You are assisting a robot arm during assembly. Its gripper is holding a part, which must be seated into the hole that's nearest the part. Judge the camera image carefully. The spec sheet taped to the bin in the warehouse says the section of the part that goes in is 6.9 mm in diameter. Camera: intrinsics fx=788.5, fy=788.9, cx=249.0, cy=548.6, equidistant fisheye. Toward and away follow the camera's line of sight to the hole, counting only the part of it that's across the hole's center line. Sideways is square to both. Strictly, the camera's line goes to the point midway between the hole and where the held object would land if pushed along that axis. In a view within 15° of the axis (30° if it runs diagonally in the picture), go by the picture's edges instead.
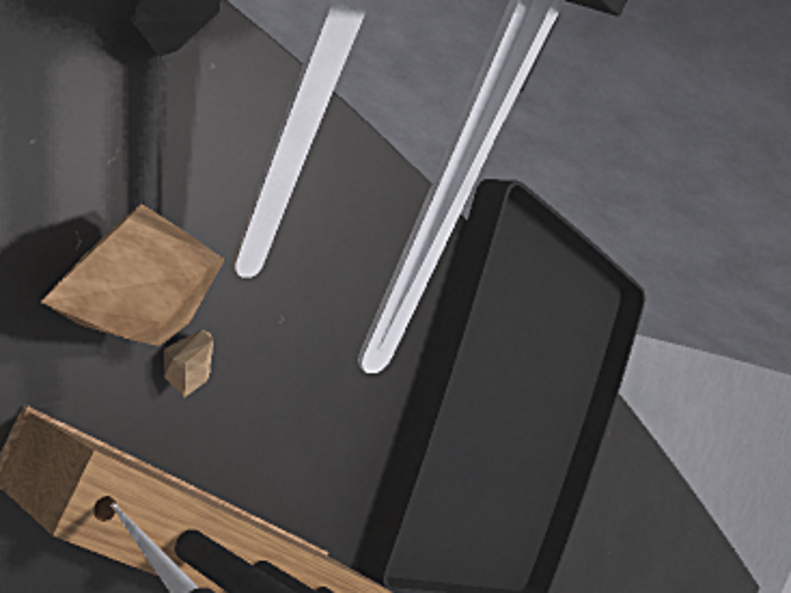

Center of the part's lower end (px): (113, 505)
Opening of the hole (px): (105, 508)
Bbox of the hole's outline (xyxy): [93, 496, 117, 521]
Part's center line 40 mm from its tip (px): (170, 573)
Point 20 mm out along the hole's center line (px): (135, 530)
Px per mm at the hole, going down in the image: 3.3
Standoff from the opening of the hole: 5 mm
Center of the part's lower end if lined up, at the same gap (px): (113, 514)
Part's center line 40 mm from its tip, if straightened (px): (181, 552)
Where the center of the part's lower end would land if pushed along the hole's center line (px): (105, 499)

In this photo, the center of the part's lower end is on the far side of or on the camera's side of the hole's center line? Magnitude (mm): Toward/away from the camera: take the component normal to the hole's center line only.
Camera's side, 2 mm

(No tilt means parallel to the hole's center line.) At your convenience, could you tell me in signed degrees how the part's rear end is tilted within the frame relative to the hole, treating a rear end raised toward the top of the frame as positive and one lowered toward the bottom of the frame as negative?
-9°
